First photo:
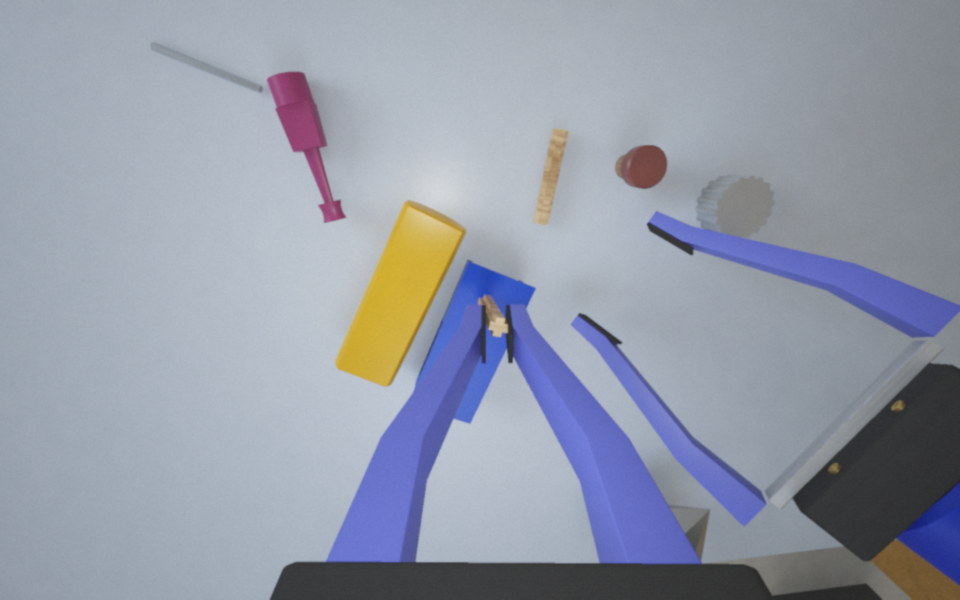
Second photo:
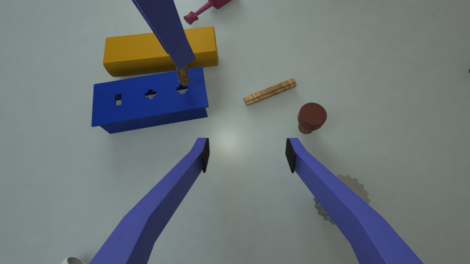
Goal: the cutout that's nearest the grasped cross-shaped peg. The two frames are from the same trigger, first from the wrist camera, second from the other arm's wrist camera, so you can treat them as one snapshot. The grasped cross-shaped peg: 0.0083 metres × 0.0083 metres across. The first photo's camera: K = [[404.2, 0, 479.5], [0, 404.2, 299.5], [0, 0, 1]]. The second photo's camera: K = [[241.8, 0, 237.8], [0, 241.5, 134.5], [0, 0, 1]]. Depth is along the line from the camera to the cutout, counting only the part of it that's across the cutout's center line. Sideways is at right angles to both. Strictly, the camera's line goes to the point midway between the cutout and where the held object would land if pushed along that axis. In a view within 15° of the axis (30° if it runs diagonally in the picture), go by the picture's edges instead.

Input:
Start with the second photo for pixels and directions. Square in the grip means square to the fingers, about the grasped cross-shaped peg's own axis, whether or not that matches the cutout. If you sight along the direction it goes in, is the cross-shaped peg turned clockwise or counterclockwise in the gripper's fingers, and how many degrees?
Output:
Clockwise, 12.3 degrees

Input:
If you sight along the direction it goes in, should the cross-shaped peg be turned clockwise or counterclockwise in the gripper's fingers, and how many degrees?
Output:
Counterclockwise, 12.3 degrees

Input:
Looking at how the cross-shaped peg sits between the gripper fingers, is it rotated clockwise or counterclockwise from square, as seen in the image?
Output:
Clockwise

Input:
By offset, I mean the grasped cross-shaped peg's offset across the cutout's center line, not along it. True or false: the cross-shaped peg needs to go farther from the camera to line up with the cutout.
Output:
False

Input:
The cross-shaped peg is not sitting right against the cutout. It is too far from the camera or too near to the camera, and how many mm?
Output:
Too far from the camera, by 2.3 mm.

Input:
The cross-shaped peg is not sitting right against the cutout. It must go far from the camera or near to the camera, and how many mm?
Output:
Near to the camera, by 2.3 mm.

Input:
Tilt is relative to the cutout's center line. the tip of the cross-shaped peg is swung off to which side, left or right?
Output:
left

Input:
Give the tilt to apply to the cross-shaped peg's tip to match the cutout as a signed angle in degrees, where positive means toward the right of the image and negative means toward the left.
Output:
+7.0°

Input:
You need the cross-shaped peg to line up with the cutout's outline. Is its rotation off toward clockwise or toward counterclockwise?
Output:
It's off toward counterclockwise.

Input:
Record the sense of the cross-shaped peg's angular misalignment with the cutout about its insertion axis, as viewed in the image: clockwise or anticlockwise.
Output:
anticlockwise

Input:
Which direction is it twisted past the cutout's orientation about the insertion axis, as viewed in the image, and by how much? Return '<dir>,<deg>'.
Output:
counterclockwise,10.3

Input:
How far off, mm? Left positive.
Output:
-3.8 mm

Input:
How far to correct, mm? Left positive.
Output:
3.8 mm

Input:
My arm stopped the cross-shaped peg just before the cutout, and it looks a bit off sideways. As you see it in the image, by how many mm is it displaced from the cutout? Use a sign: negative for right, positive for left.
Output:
-3.8 mm
